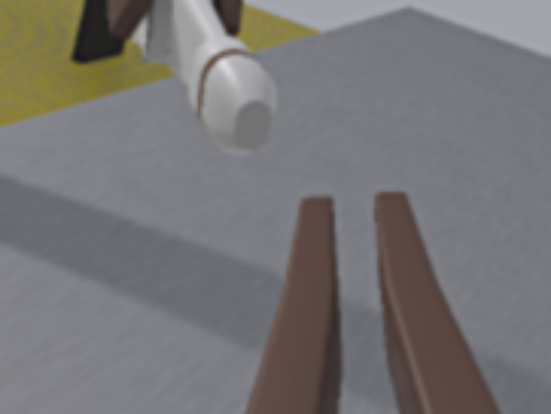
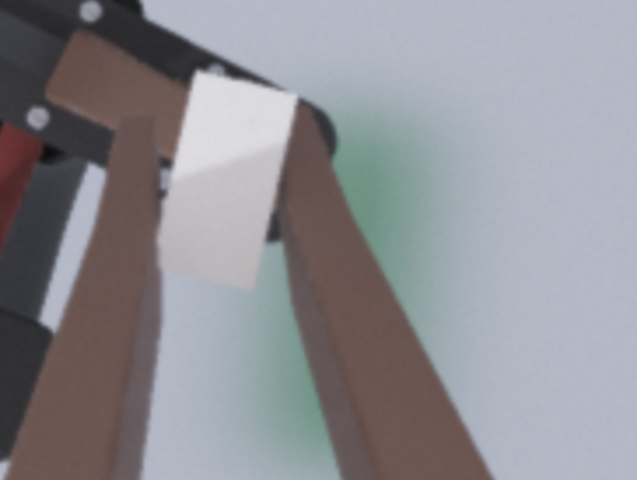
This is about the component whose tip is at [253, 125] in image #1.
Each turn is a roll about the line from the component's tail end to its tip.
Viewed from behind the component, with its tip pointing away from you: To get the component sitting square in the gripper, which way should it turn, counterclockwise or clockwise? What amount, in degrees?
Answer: counterclockwise, 17°
